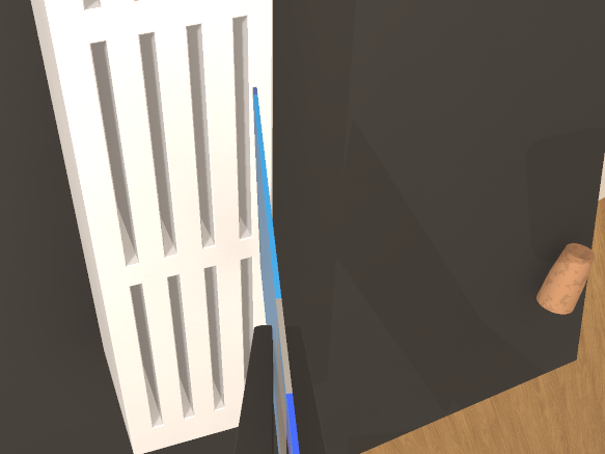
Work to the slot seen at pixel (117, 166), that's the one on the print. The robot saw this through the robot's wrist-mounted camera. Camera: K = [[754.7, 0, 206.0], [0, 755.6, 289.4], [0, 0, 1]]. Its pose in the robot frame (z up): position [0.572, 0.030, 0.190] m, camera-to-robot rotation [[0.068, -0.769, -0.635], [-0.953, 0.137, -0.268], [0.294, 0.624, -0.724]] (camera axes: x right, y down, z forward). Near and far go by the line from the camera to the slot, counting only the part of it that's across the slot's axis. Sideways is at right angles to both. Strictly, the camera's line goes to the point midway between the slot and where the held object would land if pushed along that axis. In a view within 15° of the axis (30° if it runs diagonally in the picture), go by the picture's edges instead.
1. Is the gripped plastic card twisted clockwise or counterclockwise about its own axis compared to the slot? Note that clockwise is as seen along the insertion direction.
counterclockwise
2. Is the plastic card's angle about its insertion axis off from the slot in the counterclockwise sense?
Yes.
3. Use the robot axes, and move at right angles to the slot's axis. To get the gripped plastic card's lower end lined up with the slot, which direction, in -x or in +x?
+x
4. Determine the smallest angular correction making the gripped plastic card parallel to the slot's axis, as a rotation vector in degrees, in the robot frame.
[15, 11, 0]
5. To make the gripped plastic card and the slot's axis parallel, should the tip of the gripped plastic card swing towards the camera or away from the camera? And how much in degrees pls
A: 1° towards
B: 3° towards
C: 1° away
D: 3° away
D
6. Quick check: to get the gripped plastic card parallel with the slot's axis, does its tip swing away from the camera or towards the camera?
away
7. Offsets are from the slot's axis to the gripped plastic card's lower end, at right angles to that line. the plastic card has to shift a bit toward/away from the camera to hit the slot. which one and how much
toward, 18.3 mm
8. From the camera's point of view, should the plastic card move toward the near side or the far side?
Toward the near side.
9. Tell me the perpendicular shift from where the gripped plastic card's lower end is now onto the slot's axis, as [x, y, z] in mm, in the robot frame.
[4.6, 31.2, 0.0]
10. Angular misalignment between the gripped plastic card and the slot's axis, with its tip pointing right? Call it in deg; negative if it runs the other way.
18
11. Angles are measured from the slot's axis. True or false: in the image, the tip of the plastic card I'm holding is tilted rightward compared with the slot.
True
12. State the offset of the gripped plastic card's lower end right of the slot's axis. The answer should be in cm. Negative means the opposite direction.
2.56
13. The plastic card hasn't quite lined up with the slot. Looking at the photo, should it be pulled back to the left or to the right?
It should be pulled back to the left.
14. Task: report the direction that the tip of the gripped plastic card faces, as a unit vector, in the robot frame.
[0.19, -0.25, -0.95]
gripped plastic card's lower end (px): (258, 185)
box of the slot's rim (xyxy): [90, 41, 139, 266]
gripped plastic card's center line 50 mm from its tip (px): (278, 370)
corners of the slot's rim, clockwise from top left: (90, 44), (106, 41), (139, 263), (127, 266)
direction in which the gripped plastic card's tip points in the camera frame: [-0.03, -0.77, 0.63]
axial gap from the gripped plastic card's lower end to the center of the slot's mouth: 0.64 cm
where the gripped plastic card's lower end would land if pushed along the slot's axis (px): (249, 171)
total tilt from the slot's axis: 18°
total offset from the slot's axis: 3.15 cm
